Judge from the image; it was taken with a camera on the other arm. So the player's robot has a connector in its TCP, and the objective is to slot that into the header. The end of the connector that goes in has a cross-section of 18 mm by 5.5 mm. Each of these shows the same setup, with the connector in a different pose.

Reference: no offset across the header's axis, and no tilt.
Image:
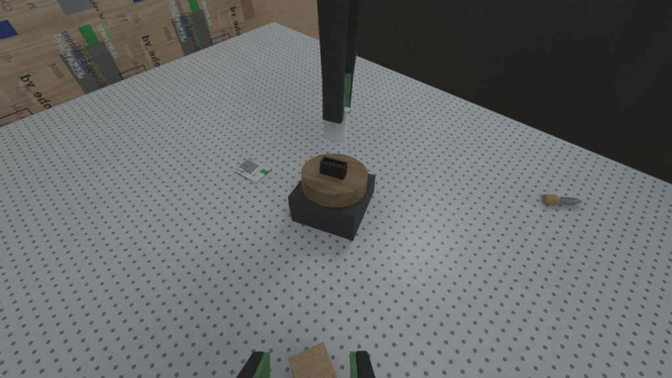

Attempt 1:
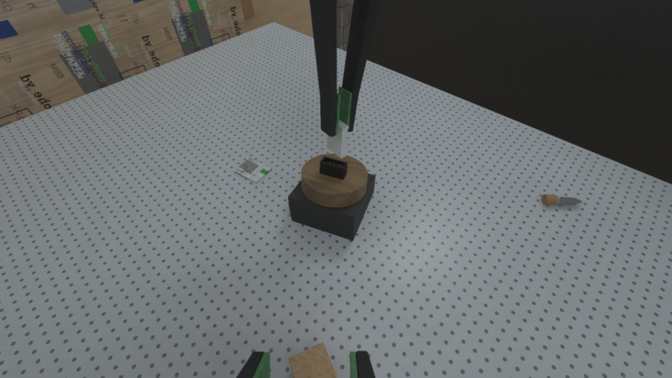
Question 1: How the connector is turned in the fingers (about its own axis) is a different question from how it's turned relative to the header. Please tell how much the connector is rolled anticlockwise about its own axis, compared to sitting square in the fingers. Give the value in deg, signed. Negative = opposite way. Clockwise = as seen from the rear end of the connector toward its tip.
+6
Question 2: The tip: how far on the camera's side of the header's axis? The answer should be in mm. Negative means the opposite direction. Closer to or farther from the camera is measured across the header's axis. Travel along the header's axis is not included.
0
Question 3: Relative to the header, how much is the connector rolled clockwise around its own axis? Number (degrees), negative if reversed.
+29
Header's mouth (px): (333, 161)
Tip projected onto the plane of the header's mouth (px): (335, 161)
